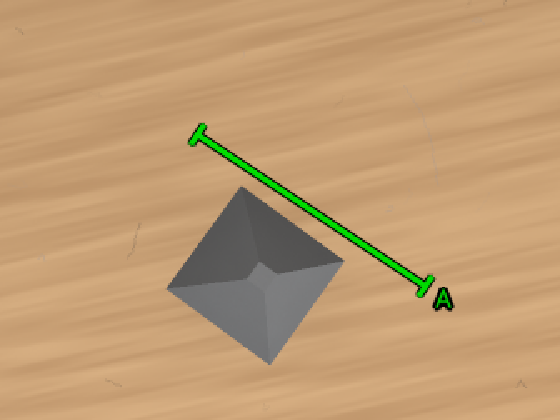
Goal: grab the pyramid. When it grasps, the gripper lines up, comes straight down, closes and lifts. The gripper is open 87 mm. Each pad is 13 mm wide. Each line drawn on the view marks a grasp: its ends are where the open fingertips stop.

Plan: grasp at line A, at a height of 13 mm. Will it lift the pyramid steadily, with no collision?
No
